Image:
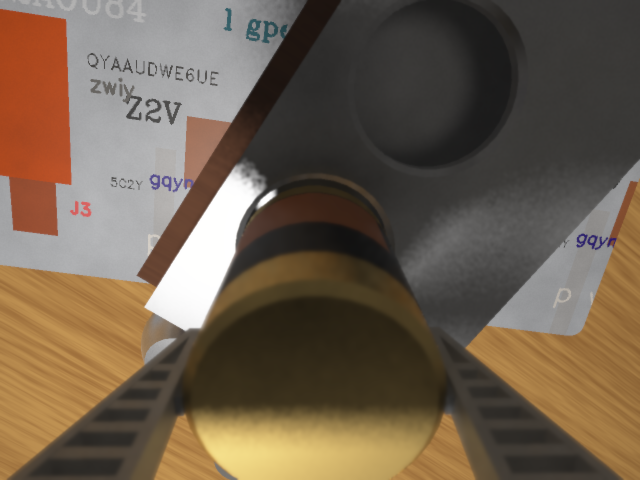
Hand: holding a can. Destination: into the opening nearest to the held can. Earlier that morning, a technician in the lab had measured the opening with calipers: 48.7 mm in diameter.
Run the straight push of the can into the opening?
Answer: Yes. It's lined up and straight, so push it straight in.

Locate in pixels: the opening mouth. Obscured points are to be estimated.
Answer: [314, 252]

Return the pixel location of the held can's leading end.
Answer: [314, 256]

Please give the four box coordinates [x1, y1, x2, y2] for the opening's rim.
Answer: [241, 179, 388, 318]

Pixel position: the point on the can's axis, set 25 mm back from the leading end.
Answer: [314, 290]

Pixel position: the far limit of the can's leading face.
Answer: [314, 315]

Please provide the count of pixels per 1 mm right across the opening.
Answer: 3.0
